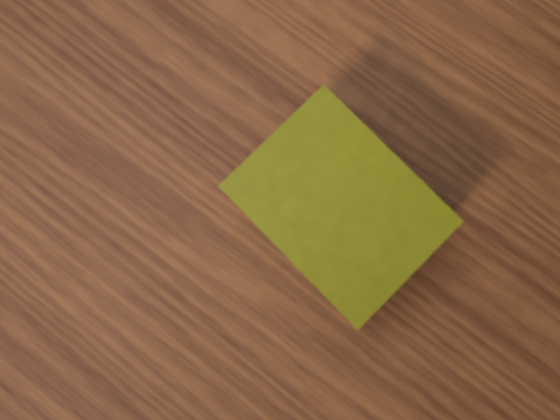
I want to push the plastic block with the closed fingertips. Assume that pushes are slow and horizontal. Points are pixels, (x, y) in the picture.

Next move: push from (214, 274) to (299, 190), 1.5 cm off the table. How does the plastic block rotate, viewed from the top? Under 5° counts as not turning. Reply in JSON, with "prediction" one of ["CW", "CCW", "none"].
{"prediction": "CW"}
